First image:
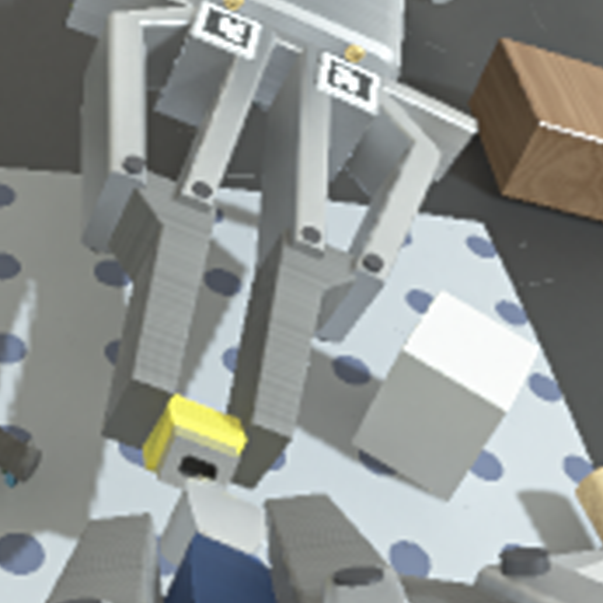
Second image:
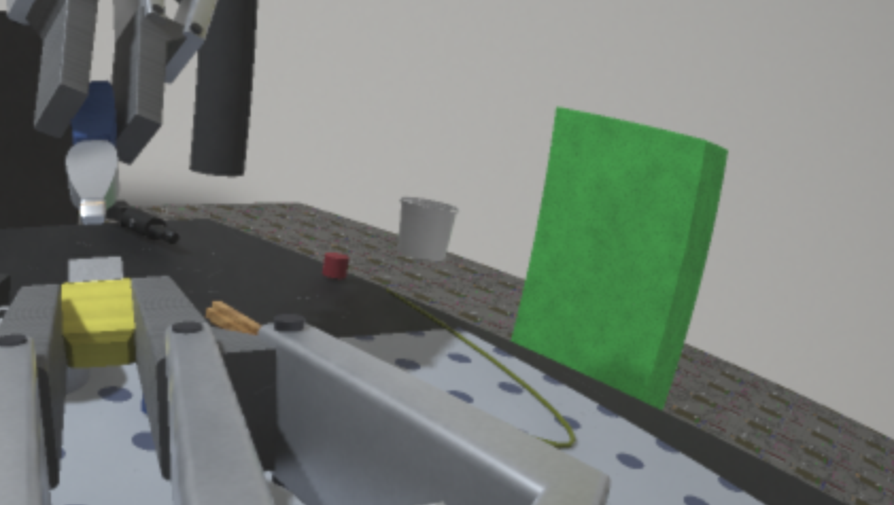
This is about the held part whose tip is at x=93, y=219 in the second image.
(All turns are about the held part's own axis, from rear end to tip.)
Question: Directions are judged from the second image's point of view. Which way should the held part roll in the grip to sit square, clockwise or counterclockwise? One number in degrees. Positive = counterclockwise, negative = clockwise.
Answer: -31

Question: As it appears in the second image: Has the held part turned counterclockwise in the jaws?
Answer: Yes

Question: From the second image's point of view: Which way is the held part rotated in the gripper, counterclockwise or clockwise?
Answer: Counterclockwise
